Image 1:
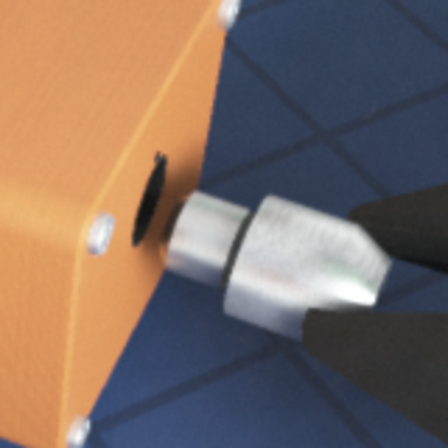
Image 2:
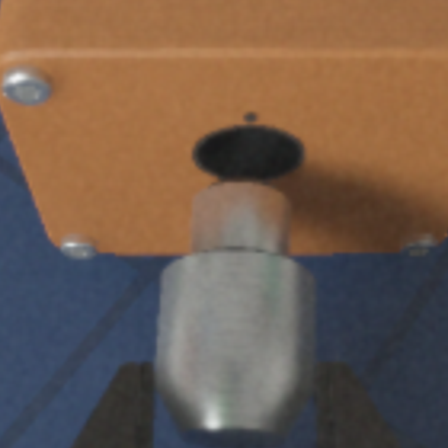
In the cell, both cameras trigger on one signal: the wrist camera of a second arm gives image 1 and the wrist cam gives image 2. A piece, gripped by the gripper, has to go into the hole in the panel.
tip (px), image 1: (170, 226)
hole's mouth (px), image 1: (149, 201)
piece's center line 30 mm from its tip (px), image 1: (340, 287)
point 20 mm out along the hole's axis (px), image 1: (262, 238)
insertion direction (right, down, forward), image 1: [-0.91, -0.33, 0.25]
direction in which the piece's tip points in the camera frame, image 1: [-0.89, -0.36, 0.28]
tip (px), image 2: (241, 193)
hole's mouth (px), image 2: (248, 155)
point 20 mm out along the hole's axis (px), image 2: (250, 283)
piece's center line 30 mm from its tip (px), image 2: (233, 393)
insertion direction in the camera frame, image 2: [0.00, -0.85, 0.53]
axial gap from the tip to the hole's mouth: 5 mm
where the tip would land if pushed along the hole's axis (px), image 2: (241, 165)
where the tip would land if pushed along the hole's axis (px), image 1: (145, 218)

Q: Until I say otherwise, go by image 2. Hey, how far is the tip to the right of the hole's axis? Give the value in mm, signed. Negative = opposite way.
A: -1

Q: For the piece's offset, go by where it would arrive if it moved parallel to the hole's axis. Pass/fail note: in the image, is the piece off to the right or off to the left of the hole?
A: Off to the left

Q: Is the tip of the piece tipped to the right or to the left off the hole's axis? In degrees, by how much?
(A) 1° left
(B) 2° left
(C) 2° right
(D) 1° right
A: C

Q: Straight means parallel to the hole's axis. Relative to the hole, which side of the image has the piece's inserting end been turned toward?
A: Right

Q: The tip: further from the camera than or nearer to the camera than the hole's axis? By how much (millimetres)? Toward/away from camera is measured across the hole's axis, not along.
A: further, 3 mm

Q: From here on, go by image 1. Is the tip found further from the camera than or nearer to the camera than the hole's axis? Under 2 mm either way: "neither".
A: neither

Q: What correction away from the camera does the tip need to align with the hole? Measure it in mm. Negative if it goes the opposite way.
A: -1
